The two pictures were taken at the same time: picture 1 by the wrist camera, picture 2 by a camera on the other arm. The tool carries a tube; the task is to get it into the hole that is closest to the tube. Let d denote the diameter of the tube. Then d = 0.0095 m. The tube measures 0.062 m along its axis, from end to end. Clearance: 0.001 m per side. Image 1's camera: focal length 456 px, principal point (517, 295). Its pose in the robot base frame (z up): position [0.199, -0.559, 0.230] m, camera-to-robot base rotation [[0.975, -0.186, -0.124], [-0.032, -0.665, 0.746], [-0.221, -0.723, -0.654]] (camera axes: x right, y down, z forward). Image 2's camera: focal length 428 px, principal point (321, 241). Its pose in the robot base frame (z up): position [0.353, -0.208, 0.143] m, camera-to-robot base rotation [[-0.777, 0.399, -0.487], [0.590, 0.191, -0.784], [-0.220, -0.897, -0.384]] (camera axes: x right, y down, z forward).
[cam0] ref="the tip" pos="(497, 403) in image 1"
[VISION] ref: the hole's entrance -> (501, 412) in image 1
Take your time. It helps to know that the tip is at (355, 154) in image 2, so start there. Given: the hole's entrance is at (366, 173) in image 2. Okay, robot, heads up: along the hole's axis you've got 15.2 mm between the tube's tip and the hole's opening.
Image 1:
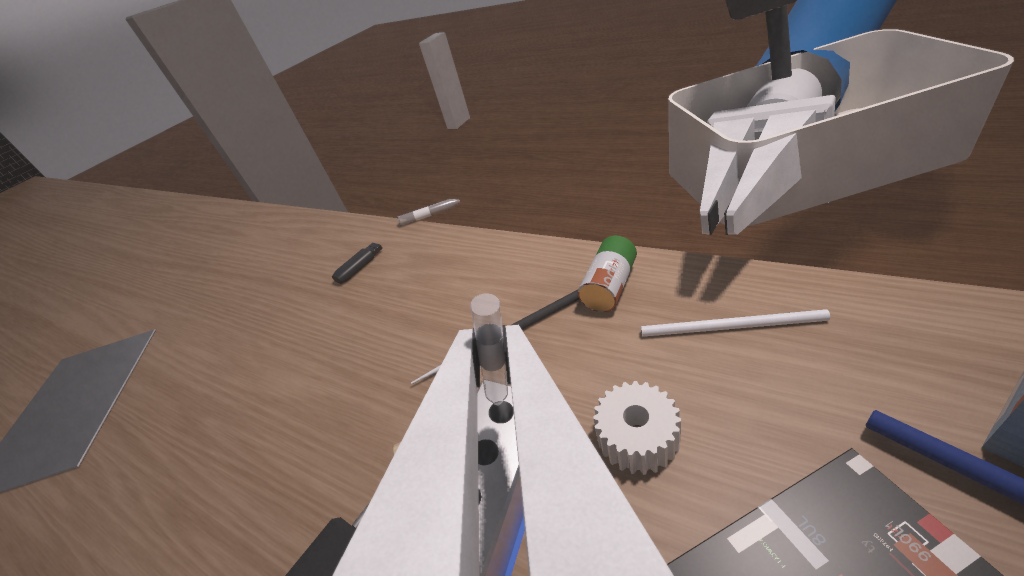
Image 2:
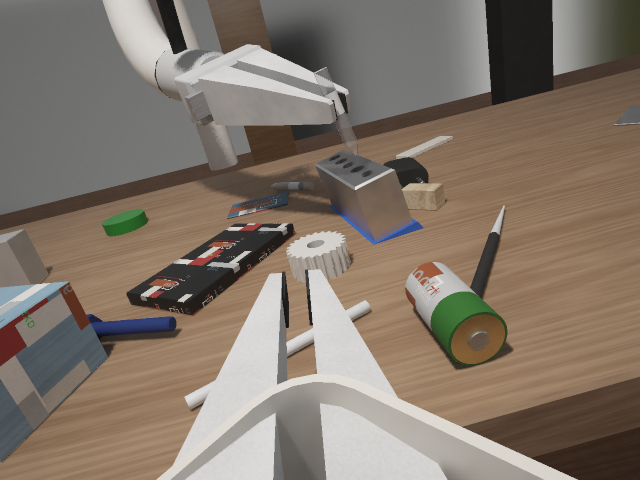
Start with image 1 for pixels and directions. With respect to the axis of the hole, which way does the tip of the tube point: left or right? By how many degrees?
1° left
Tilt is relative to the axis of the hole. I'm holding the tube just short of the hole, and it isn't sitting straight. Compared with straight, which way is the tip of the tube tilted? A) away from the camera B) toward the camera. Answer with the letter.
A
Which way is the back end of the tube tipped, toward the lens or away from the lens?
Toward the lens
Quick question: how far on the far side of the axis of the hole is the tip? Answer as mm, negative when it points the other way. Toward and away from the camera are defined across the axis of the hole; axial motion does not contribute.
-4.6
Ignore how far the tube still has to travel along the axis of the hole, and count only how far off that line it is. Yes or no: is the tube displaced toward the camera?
Yes
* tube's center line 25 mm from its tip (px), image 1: (493, 369)
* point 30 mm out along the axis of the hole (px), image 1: (495, 373)
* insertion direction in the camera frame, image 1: [0.06, 0.70, 0.71]
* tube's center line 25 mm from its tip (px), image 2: (342, 122)
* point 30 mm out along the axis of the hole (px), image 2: (352, 135)
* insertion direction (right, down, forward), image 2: [0.38, 0.83, 0.41]
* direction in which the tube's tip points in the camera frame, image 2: [0.41, 0.82, 0.39]
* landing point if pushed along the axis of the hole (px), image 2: (362, 173)
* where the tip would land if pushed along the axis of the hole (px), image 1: (500, 421)
